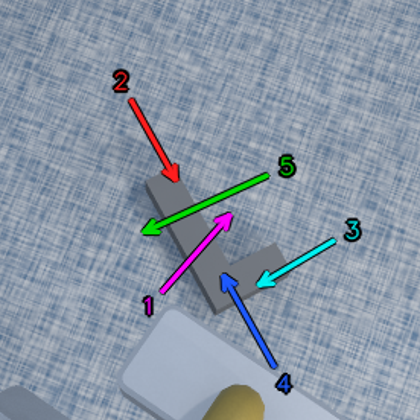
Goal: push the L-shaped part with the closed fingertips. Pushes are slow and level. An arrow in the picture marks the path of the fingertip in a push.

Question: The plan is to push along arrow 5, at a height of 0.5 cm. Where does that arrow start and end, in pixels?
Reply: From (266, 175) to (144, 231)

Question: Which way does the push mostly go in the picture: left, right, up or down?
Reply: left

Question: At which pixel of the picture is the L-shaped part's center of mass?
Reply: (210, 249)

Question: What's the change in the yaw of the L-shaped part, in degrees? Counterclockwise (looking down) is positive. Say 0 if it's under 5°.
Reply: 45
